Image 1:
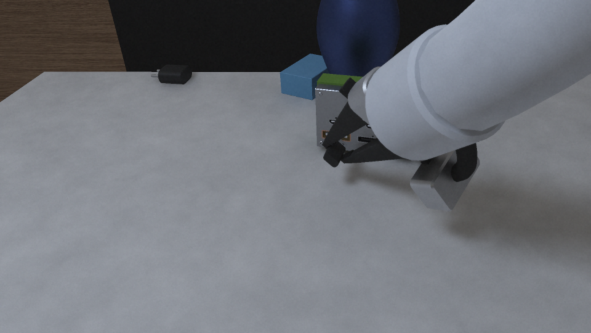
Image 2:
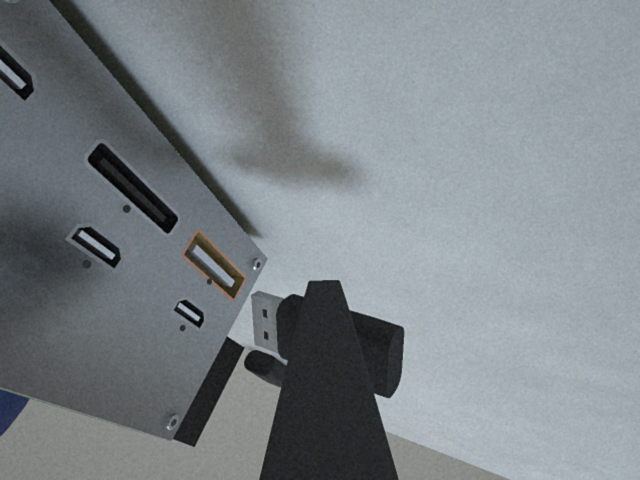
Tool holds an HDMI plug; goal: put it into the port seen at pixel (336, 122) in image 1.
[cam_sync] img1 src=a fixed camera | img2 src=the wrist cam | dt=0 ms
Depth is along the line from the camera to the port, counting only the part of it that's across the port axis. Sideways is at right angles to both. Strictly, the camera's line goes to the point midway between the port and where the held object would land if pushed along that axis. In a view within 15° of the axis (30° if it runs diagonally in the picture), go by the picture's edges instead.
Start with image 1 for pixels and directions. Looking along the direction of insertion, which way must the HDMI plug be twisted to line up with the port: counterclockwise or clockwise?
counterclockwise

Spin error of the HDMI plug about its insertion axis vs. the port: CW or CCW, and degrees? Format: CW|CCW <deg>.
CW 39.5

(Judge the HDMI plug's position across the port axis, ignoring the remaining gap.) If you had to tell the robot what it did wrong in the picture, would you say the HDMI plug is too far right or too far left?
I'd say it's too far right.

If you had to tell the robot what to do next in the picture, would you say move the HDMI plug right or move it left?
I'd say move it left.
